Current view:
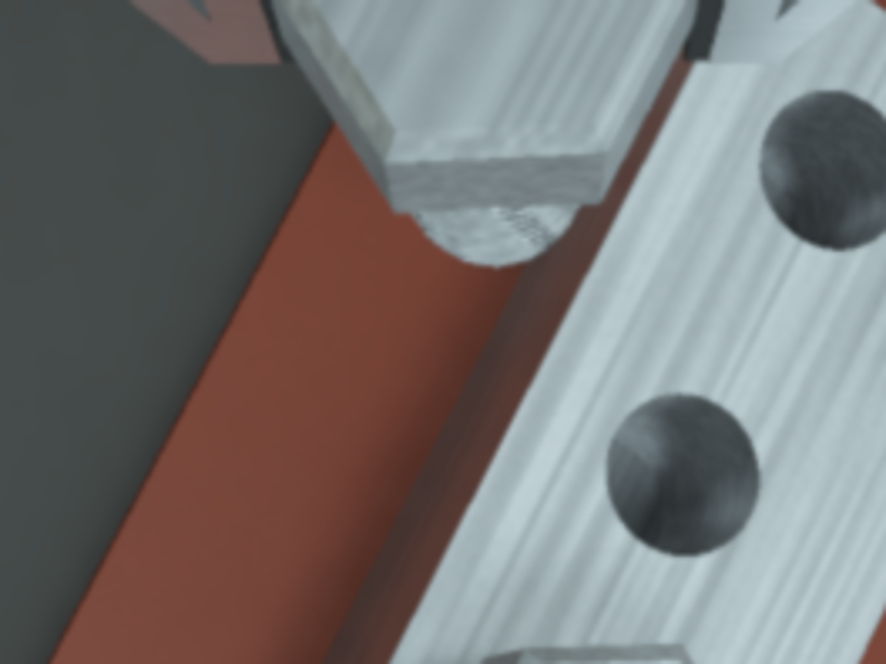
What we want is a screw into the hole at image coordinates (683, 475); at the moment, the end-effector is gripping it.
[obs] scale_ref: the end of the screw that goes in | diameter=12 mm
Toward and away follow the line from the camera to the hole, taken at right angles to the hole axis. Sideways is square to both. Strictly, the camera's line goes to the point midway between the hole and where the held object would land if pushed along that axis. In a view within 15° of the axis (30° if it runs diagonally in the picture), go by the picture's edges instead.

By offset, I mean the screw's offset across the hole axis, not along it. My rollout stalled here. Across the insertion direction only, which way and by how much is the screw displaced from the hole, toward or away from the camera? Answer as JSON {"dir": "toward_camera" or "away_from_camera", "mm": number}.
{"dir": "toward_camera", "mm": 8.3}
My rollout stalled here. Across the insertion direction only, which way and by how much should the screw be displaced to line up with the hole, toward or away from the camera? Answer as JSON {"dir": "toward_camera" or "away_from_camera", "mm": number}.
{"dir": "away_from_camera", "mm": 8.3}
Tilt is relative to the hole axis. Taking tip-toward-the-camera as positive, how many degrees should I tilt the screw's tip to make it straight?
14 degrees
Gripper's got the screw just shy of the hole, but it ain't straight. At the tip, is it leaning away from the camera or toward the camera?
Away
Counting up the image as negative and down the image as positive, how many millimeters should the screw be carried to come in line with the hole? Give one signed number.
+24.1 mm
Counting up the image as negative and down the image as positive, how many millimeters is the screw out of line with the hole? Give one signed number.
-24.1 mm
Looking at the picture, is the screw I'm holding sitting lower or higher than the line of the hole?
higher
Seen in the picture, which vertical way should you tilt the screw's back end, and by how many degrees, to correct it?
Down, 8°
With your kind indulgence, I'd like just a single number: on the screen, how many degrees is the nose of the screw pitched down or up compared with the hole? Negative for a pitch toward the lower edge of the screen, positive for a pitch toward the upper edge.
-8°
